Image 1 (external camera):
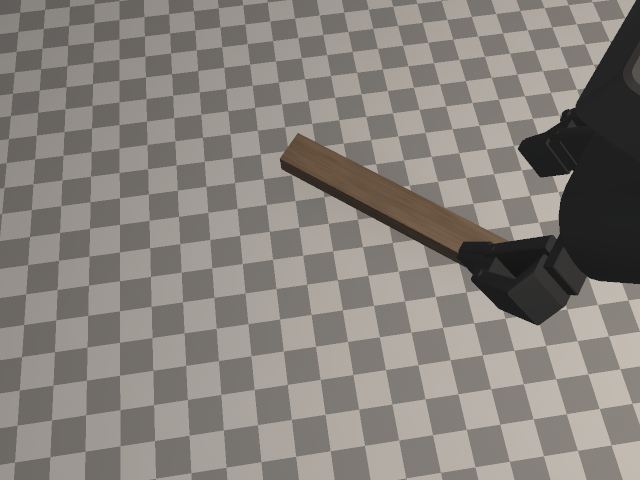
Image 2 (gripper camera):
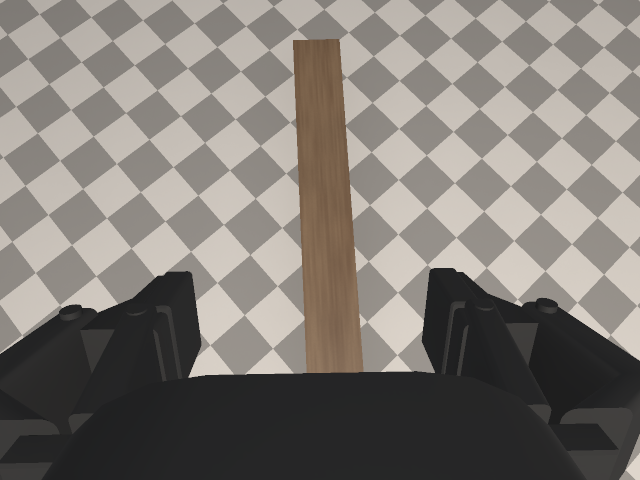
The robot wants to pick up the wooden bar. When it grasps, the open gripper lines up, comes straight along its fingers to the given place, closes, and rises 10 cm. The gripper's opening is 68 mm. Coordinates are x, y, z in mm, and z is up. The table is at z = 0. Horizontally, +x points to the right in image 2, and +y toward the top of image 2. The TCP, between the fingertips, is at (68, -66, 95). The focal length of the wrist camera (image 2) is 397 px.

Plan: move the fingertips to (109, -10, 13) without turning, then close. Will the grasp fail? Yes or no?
Yes

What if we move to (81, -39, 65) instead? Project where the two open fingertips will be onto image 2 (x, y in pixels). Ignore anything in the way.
(258, 241) and (432, 239)

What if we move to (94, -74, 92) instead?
(283, 336) and (507, 332)
